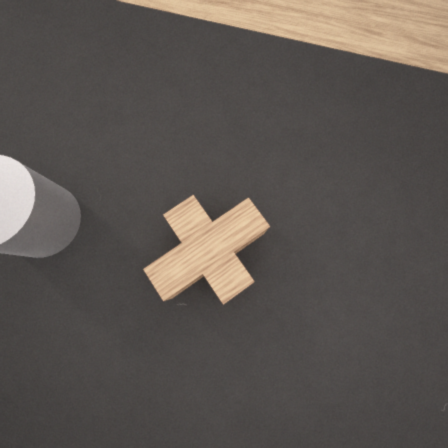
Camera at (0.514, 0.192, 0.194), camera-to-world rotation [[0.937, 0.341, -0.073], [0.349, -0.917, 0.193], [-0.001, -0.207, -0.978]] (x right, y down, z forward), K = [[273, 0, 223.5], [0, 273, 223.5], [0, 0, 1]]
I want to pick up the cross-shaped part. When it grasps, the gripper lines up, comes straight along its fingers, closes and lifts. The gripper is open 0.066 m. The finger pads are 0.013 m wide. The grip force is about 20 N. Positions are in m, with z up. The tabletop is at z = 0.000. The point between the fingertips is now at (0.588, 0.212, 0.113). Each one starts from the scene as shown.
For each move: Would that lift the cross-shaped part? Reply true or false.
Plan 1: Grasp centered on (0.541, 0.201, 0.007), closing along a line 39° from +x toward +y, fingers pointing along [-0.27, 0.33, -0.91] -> false
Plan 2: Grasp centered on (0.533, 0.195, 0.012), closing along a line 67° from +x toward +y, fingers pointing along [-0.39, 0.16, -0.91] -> false
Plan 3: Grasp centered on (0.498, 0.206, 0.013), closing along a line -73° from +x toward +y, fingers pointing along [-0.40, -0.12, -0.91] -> true
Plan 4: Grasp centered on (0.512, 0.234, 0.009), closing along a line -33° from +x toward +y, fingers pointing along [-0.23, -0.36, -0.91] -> true
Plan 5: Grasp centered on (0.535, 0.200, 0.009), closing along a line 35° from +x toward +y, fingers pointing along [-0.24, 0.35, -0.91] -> false
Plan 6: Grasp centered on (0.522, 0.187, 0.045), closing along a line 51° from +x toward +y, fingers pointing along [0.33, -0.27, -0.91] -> false
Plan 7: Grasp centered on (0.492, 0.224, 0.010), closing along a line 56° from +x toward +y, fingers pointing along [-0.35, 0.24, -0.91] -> false
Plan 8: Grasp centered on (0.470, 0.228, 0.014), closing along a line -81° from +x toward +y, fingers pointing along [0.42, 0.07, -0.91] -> false
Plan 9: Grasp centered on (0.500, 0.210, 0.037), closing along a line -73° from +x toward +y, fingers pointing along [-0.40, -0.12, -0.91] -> false
